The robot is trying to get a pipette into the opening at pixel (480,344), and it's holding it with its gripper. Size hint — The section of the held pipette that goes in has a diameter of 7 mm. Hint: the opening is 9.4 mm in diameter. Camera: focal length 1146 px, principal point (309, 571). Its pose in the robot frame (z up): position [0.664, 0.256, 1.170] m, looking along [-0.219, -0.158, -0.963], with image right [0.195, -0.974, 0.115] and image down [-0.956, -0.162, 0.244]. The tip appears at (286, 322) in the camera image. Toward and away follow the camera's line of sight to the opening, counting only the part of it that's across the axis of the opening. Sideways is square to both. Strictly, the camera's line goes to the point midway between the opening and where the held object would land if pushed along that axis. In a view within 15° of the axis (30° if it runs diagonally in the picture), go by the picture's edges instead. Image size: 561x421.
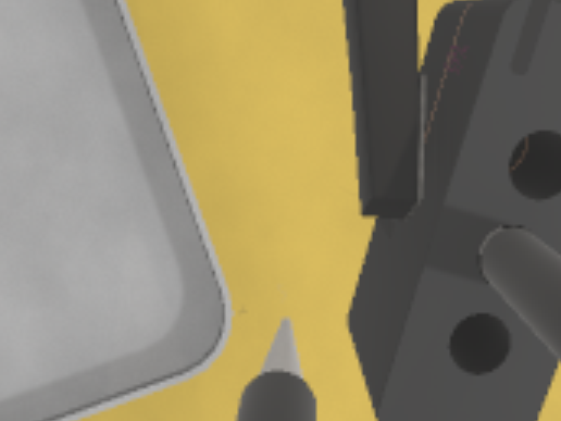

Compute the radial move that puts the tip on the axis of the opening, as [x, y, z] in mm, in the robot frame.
[2.3, -29.6, 1.4]

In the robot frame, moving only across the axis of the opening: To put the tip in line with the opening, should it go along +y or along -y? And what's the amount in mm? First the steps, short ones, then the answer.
Move right ≈ 25.4 mm, along [0.57, -0.81, 0.15]
Move farther from the camera ≈ 15.4 mm, along [-0.79, -0.59, -0.15]
y: 25.4 × -0.81 + 15.4 × -0.59 = -29.7 mm
Answer: 29.7 mm -y

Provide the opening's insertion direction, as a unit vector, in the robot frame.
[0.21, -0.03, -0.98]

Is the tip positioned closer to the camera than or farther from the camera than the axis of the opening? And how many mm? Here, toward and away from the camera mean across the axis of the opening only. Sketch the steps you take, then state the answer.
Tip at (286, 322), opening at (480, 344)
Gap along the axis ≈ 0.9 mm
Pushed straight in, it lands at (286, 320)
Its miss has a component of 100.2 px closer to the camera
Scale that way ≈ 6.5 px/mm
Offset = 100.2 / 6.5 = 15.4 mm
Answer: 15.4 mm closer

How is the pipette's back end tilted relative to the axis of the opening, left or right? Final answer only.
left

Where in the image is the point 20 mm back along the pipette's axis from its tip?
(282, 358)

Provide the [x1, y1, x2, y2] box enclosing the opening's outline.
[449, 313, 510, 374]
